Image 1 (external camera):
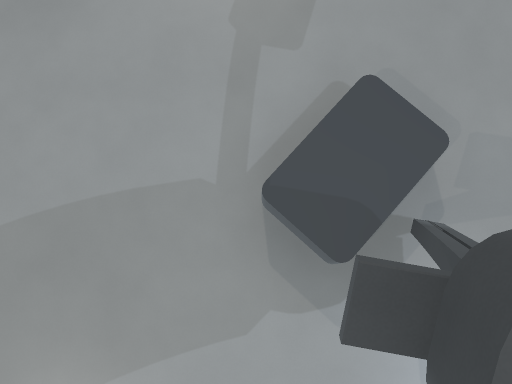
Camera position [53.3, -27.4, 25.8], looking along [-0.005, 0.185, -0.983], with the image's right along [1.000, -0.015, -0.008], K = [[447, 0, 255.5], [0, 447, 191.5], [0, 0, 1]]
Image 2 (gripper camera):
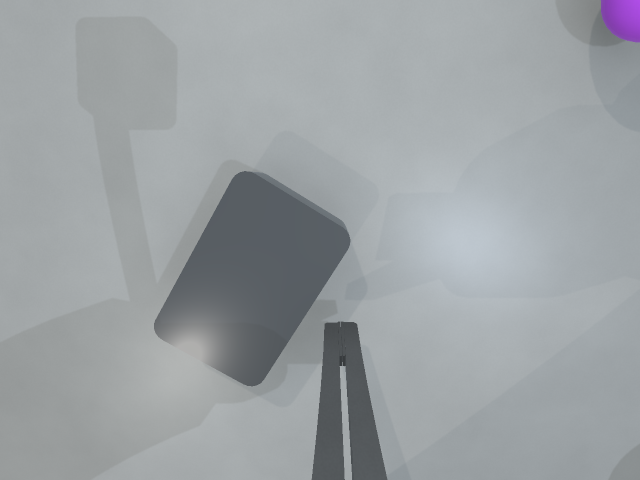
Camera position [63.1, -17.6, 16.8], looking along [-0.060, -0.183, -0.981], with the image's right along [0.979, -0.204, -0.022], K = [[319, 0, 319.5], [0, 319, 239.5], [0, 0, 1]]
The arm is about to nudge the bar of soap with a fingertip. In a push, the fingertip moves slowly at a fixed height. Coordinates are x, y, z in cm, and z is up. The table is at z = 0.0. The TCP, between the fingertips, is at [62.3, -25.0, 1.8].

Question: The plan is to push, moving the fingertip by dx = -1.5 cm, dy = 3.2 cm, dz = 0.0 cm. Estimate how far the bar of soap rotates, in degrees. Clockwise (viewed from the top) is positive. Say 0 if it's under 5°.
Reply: -18

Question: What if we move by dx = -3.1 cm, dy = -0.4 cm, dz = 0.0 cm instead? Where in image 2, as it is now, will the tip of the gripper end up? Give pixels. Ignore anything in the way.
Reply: [282, 344]

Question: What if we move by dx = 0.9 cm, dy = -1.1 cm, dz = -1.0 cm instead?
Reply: [359, 334]
